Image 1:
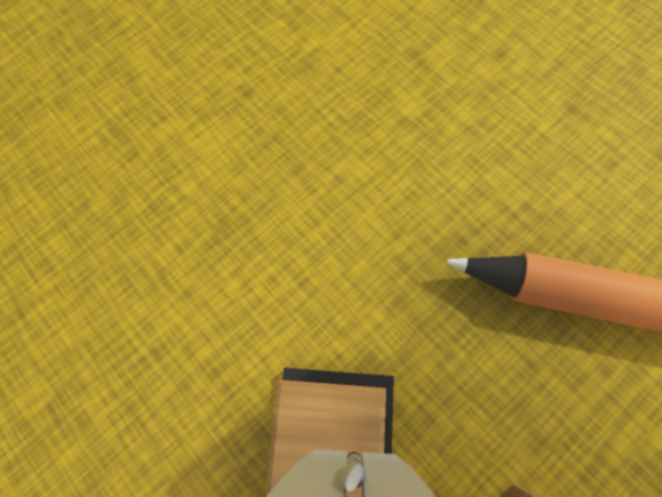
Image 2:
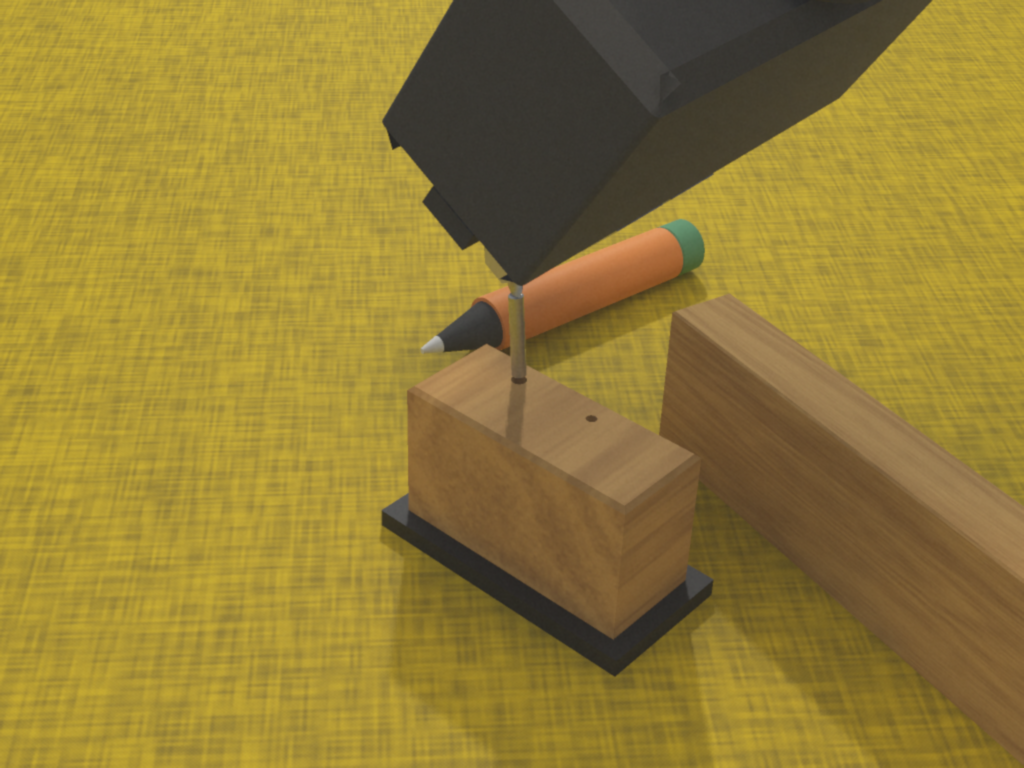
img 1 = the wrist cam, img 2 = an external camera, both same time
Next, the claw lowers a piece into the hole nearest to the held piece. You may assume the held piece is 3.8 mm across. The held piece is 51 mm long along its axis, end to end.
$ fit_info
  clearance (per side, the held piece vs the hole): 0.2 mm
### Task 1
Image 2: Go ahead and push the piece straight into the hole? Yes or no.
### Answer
No. Tilt the piece's tail end 4° right and 3° towards the camera, pivoting on its leading end. Then push it straight in.
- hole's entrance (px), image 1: [353, 460]
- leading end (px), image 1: [353, 461]
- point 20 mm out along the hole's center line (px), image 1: [353, 474]
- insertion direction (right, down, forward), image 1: [0.07, 0.30, 0.95]
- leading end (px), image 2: [519, 375]
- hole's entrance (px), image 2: [518, 379]
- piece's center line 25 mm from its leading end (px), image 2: [515, 287]
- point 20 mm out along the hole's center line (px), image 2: [521, 312]
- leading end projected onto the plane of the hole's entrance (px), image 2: [518, 379]
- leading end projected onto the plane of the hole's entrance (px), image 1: [354, 460]
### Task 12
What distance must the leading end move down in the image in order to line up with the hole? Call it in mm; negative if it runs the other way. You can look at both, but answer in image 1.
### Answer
0
